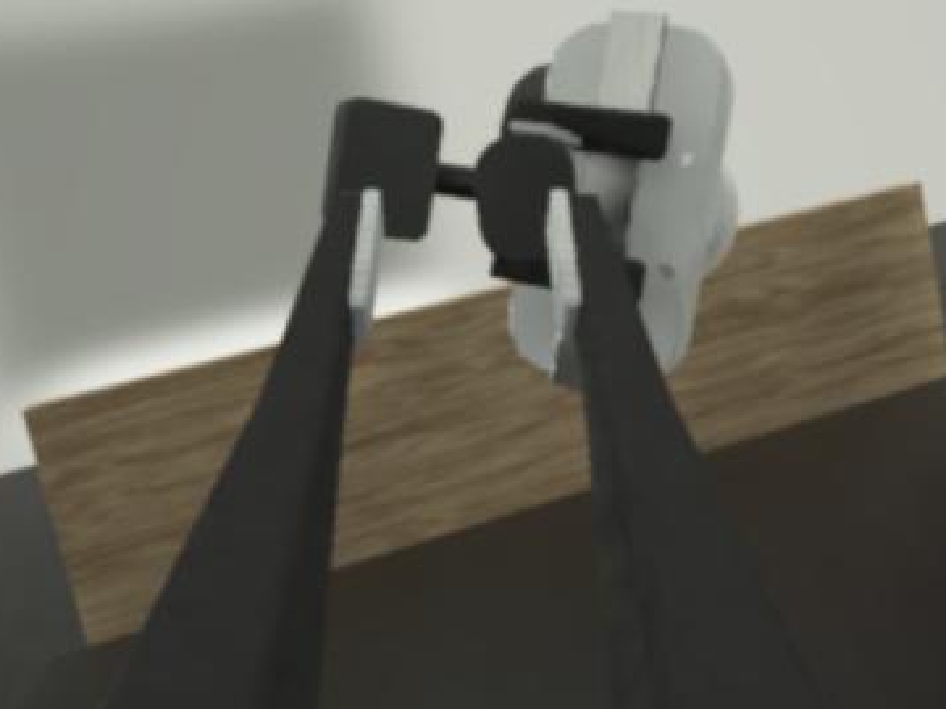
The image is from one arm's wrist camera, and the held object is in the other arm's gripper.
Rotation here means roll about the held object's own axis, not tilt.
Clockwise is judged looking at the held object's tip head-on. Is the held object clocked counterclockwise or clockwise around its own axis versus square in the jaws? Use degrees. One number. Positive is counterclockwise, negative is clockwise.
15

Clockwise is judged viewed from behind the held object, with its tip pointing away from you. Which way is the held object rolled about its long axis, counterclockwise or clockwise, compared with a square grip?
Clockwise

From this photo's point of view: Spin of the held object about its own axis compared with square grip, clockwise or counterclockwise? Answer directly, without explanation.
Counterclockwise

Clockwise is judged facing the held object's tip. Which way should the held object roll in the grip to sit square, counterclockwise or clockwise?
Clockwise
